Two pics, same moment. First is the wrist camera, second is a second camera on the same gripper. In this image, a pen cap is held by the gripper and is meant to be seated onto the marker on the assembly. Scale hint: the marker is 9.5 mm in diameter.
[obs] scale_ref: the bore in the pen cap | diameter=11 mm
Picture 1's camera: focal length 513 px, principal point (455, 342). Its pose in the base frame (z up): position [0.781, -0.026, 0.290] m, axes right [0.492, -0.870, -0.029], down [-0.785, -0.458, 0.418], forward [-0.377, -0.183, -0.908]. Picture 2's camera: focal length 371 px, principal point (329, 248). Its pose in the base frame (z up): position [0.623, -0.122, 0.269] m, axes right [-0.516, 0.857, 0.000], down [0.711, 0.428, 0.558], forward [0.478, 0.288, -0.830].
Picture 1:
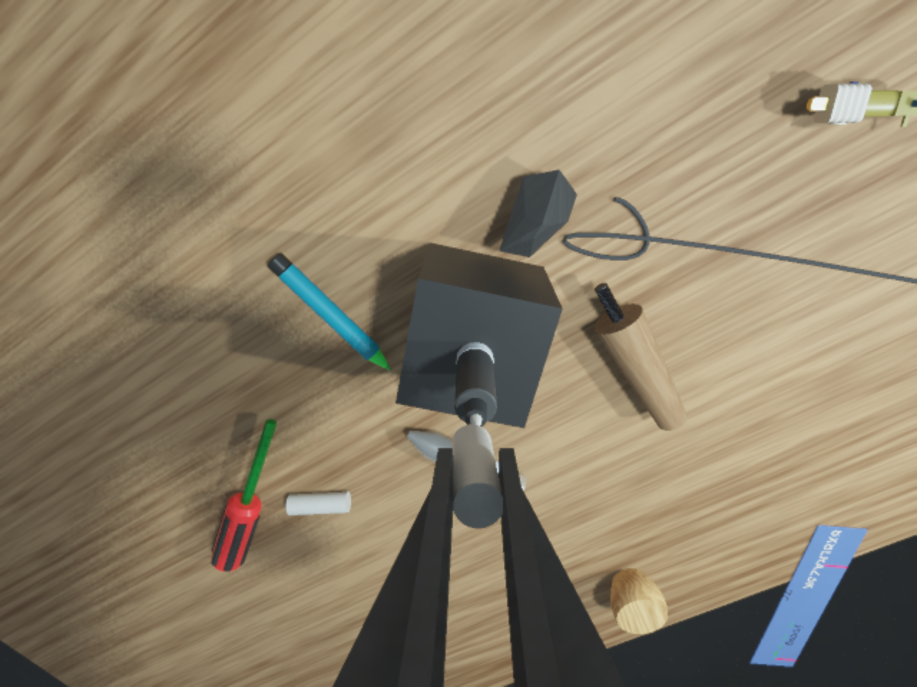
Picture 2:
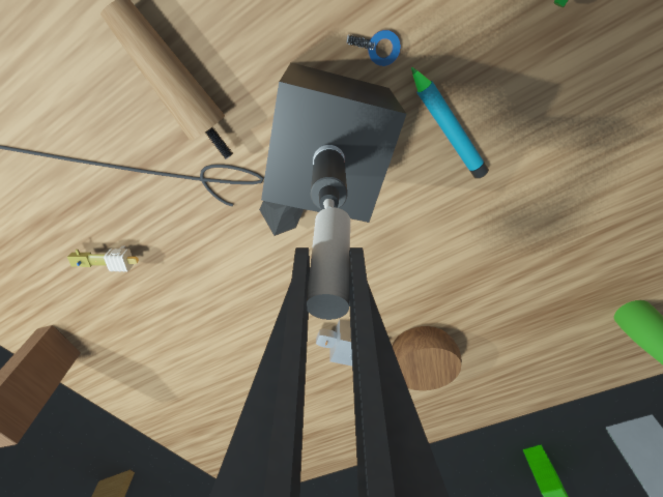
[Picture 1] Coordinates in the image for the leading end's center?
(471, 442)
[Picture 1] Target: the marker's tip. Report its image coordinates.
(475, 427)
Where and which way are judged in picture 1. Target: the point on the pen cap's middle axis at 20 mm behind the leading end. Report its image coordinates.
(474, 468)
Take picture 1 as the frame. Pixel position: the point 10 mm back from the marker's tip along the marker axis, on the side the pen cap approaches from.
(476, 443)
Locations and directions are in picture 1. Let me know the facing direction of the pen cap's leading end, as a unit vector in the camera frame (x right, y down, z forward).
[-0.02, -0.22, 0.97]
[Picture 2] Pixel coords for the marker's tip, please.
(328, 209)
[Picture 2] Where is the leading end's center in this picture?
(333, 220)
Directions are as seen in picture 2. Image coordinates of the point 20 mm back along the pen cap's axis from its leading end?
(330, 256)
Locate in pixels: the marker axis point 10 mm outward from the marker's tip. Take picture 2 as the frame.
(328, 221)
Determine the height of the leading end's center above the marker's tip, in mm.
10
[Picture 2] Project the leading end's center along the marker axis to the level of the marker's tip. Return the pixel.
(332, 209)
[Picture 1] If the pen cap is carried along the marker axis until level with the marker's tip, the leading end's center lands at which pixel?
(471, 427)
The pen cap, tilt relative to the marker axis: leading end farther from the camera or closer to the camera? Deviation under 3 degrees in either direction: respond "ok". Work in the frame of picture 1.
Farther
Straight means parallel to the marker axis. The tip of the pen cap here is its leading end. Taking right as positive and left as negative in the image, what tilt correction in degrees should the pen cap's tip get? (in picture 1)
3°
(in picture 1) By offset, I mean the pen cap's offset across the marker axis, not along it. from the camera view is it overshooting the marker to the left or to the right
to the left
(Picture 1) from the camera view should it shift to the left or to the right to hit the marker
to the right
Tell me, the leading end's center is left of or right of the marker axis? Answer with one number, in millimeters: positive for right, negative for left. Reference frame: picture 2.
2
